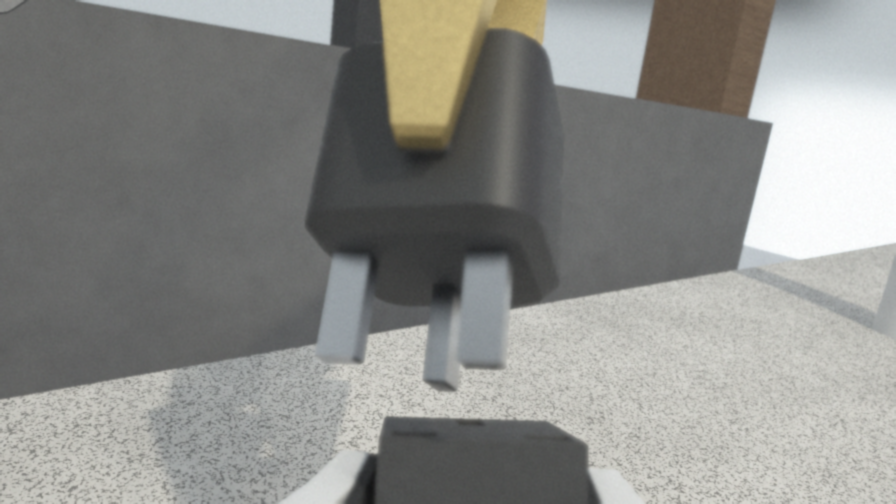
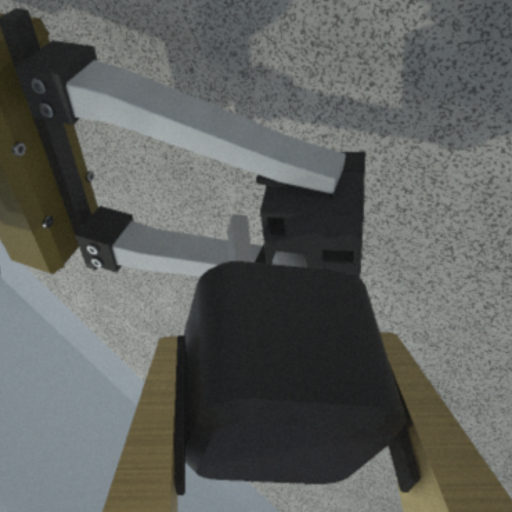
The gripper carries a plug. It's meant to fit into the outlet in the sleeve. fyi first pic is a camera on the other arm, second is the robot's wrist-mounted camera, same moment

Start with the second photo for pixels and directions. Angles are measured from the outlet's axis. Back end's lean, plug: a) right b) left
a
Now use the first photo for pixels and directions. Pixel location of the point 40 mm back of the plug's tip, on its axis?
[451, 162]
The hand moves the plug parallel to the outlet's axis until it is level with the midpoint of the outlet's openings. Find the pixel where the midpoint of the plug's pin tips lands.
[424, 437]
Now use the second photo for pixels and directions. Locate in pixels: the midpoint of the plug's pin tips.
[261, 253]
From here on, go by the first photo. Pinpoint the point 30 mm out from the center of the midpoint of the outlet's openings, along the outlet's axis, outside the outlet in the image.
[479, 260]
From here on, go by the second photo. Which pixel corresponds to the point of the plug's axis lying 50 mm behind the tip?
[285, 435]
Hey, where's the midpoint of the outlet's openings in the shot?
[311, 255]
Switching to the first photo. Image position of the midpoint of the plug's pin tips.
[427, 378]
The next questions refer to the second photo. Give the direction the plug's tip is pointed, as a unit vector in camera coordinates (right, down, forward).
[0.00, -0.74, 0.68]
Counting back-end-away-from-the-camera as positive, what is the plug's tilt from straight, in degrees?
2 degrees
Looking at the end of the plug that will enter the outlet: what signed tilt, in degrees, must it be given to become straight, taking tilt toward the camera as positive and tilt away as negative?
-2°
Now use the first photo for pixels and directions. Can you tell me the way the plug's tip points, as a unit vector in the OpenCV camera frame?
[-0.10, 0.92, -0.38]
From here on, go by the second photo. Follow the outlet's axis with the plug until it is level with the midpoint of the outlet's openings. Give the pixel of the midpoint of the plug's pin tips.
[266, 231]
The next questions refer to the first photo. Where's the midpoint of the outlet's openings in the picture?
[474, 427]
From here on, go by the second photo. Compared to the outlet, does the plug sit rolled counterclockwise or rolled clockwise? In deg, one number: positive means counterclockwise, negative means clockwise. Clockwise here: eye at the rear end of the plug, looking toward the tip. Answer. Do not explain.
-21
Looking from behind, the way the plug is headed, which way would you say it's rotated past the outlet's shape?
Clockwise.
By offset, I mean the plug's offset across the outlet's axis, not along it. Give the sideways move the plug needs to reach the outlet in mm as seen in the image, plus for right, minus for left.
+14 mm
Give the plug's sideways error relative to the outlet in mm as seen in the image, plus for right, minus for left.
-14 mm
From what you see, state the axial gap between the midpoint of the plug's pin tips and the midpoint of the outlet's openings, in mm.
9 mm
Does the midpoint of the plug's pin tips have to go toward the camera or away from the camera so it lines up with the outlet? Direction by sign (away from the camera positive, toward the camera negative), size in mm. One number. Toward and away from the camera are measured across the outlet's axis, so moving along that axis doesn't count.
7
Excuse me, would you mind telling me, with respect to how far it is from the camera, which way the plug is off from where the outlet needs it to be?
Too near the camera
